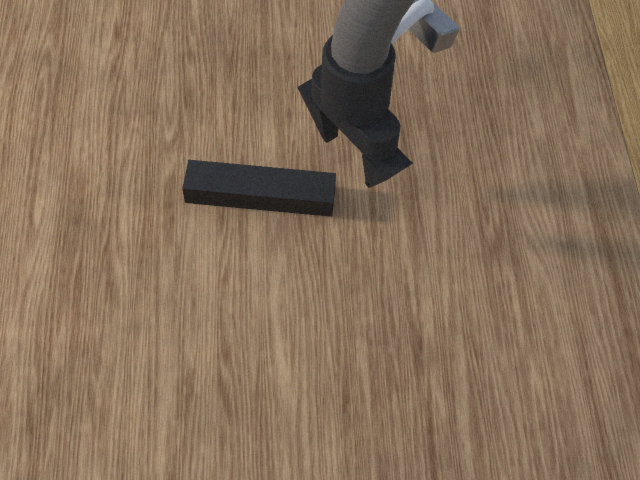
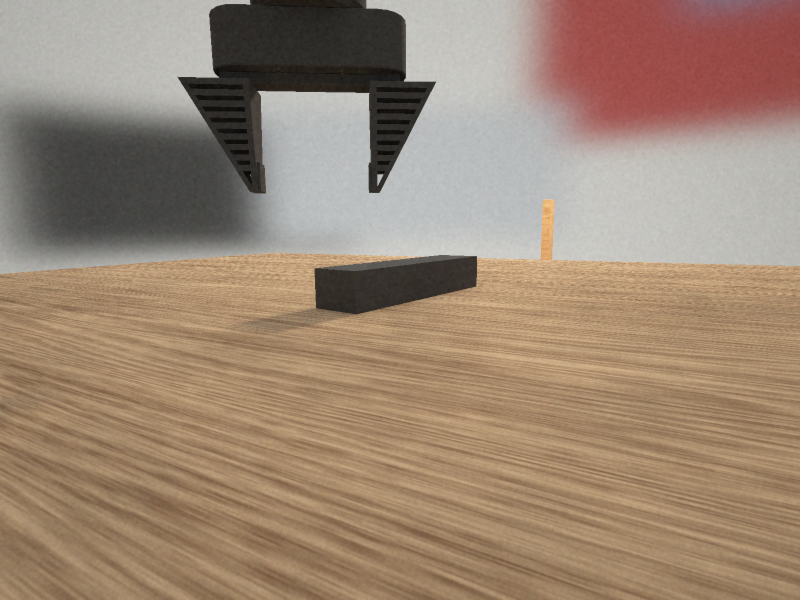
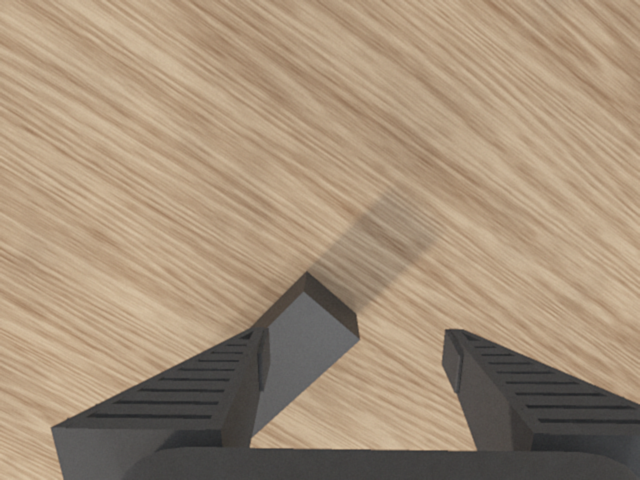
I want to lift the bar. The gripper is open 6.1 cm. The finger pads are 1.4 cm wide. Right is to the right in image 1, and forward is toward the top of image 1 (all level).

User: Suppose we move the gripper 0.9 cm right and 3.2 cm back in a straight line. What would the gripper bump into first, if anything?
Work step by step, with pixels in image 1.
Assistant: Path of the gripper's tip: [351, 159] to [361, 186]
Height above the table: 7.4 cm to 7.4 cm
Nothing is in the way.
Answer: Nothing
